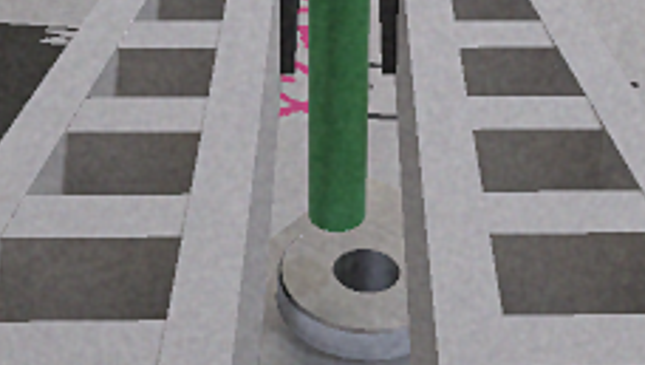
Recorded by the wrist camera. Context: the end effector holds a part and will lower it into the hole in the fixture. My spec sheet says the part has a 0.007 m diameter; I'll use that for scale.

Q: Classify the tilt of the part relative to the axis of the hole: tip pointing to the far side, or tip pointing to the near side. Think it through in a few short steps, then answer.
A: If it were straight, the part would be seen about 55° from end-on
It's seen about 50° from end-on
Its tail end leans 55 - 50 = 5° to the near side, so its tip points to the far side
Answer: far side
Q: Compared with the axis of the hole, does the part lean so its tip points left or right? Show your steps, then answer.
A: Tip at (337, 215)
20 mm back along its center line: (338, 71)
If it were straight, that would be at (349, 63)
The difference has a component of 9.9 px left
At about 8.74 px/mm, that's 9.9 / 8.74 = 1.1 mm
Its tail end leans asin(1.1 / 20) = 3° that way, so its tip points right
Answer: right
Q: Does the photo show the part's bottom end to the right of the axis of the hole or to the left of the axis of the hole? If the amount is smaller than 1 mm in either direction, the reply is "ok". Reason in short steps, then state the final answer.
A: Tip at (337, 215), hole at (366, 270)
Gap along the axis ≈ 7.4 mm
Pushed straight in, it lands at (332, 269)
Its miss has a component of 33.7 px left
Scale that way ≈ 8.31 px/mm
Offset = 33.7 / 8.31 = 4.1 mm
Answer: left
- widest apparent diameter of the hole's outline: 67 px
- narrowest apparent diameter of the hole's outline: 44 px
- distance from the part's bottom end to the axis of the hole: 4.1 mm
